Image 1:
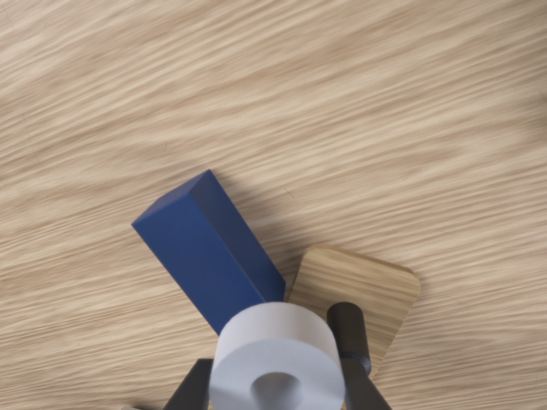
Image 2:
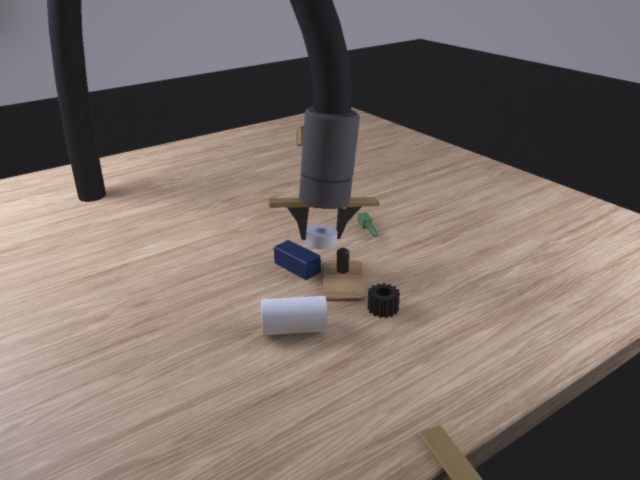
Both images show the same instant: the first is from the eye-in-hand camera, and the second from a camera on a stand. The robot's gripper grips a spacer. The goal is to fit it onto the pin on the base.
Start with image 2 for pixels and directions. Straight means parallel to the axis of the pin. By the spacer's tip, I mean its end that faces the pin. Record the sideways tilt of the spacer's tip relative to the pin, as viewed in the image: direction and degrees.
Left, 6°
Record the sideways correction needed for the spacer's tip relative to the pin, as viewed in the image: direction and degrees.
Right, 6°
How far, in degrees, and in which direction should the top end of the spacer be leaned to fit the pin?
6° to the left
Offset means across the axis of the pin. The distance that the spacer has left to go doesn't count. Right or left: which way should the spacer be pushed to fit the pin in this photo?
It should be pushed to the right.
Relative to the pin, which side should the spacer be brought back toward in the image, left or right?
Right
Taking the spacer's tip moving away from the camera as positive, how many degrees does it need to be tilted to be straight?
5°
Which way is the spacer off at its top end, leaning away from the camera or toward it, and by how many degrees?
Away from the camera, 5°
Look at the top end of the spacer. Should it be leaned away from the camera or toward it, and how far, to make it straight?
Toward the camera, 5 degrees
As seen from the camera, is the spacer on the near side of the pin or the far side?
far
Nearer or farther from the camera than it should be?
farther
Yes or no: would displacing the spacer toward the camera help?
Yes
